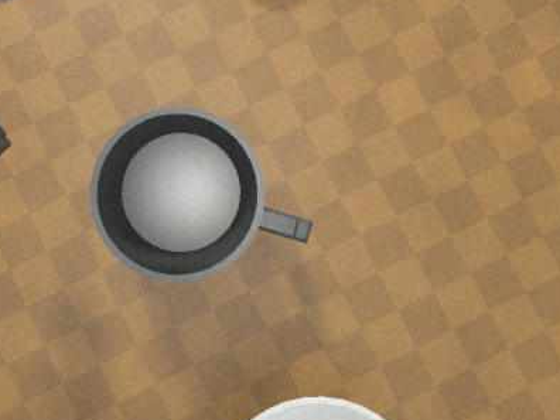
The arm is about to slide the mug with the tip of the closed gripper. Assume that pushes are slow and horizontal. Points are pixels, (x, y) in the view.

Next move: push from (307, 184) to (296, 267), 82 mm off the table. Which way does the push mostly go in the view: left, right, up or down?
down

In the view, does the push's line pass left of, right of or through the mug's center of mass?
Right of it

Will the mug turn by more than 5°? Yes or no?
Yes
